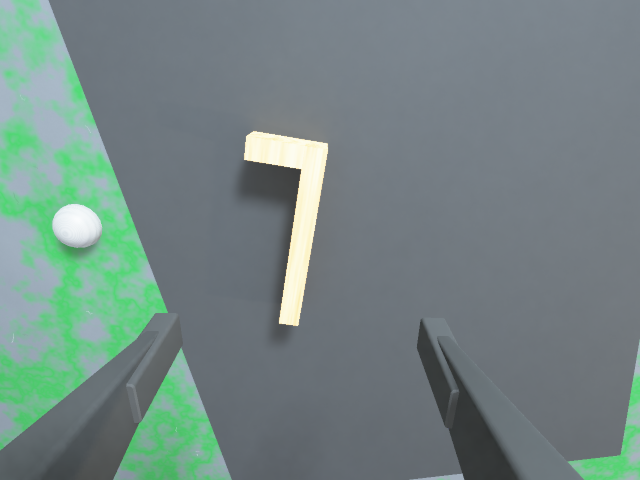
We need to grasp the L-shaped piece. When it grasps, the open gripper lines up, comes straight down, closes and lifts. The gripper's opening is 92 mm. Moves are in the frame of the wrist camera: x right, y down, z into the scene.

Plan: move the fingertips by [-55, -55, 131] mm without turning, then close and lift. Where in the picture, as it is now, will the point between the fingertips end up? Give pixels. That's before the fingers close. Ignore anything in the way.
[233, 213]

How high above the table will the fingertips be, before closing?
3 mm

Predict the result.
A finger hits the L-shaped piece on the way in.

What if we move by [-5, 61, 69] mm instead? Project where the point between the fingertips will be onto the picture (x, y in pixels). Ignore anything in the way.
[297, 409]

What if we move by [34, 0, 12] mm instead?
[382, 324]

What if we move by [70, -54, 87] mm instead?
[421, 210]

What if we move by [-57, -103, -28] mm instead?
[114, 26]

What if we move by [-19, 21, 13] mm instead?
[257, 373]

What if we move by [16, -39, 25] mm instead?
[338, 232]

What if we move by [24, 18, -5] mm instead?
[362, 382]
